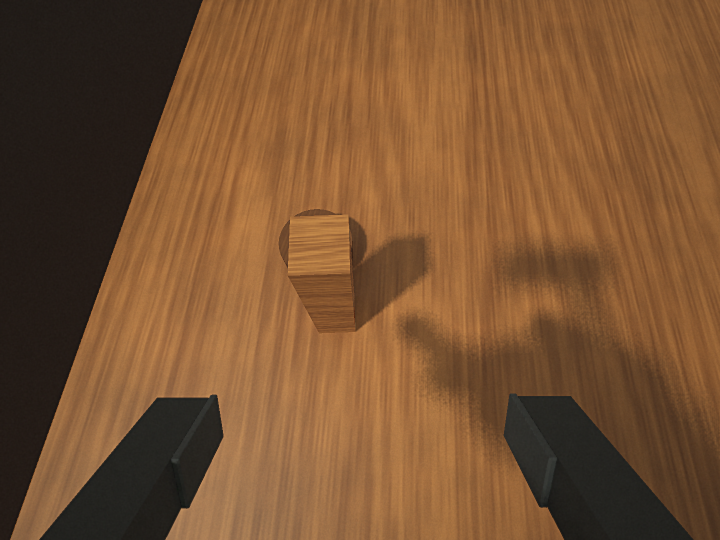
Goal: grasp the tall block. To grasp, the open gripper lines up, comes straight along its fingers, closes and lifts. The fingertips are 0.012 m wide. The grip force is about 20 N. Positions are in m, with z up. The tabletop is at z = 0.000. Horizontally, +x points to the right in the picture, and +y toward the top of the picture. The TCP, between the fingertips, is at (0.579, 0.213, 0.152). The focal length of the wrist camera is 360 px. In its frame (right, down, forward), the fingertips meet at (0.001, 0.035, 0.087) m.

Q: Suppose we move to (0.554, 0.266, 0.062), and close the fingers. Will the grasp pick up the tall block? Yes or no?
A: Yes
